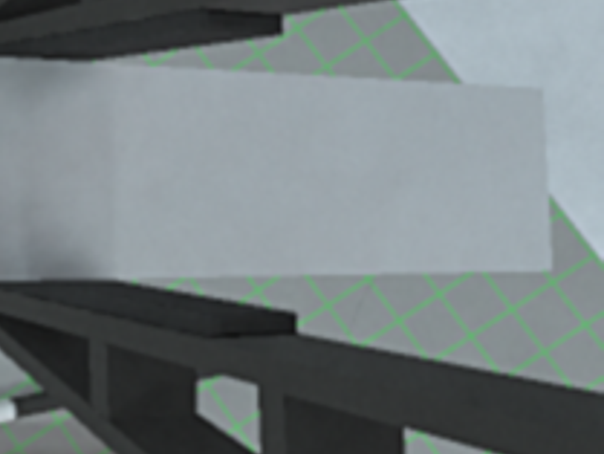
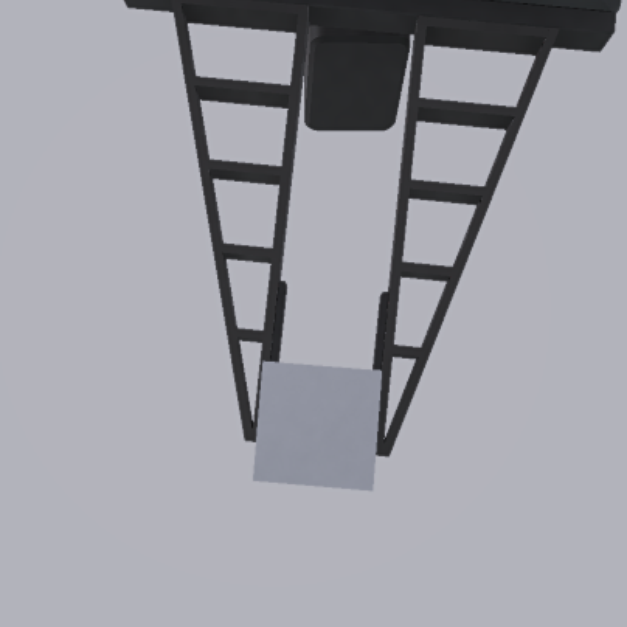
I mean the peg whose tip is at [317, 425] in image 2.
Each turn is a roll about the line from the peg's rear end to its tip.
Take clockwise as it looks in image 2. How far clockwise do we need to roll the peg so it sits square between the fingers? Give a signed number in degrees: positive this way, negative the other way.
1.6
